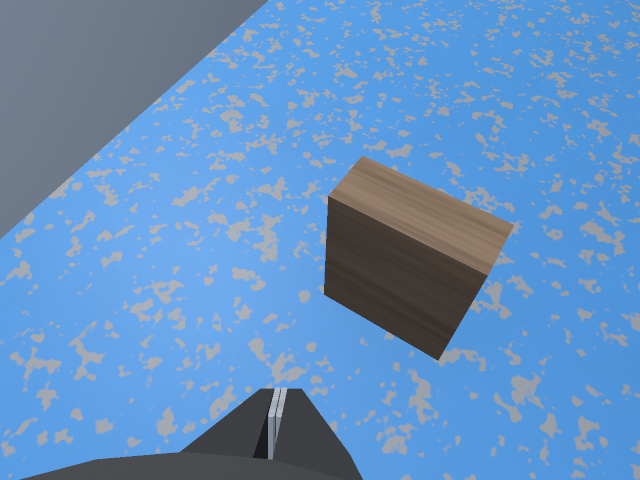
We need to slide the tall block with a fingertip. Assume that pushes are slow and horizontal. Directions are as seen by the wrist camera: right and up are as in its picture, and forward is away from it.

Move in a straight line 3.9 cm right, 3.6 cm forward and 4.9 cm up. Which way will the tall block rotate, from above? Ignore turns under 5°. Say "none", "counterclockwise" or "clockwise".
clockwise
